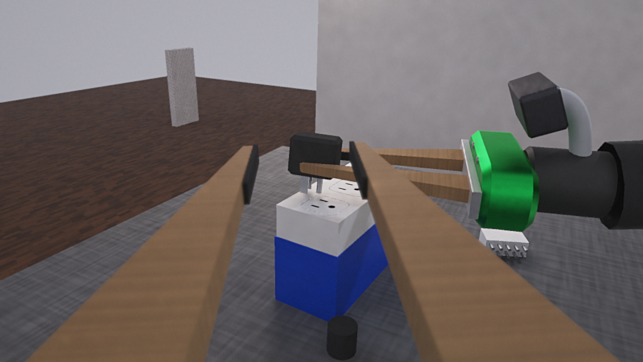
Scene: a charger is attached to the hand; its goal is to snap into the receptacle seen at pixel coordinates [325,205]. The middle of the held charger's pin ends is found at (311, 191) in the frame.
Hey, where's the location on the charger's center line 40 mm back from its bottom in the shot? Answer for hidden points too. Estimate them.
(316, 143)
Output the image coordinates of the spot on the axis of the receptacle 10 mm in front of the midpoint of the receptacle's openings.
(325, 193)
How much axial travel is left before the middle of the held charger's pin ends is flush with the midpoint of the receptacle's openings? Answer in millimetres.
2.4 mm
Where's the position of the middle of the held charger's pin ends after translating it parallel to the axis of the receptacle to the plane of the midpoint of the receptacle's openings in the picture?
(311, 194)
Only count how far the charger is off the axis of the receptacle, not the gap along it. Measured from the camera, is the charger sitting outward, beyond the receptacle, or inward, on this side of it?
Outward
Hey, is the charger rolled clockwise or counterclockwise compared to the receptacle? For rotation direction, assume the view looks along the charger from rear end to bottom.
counterclockwise
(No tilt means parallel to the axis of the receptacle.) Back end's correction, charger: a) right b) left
b
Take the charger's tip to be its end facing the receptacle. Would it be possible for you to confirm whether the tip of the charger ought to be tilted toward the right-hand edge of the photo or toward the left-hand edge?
It ought to be tilted toward the right-hand edge.
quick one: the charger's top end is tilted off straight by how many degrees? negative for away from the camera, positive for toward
-6°
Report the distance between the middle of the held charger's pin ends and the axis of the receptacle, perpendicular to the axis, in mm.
22.5 mm
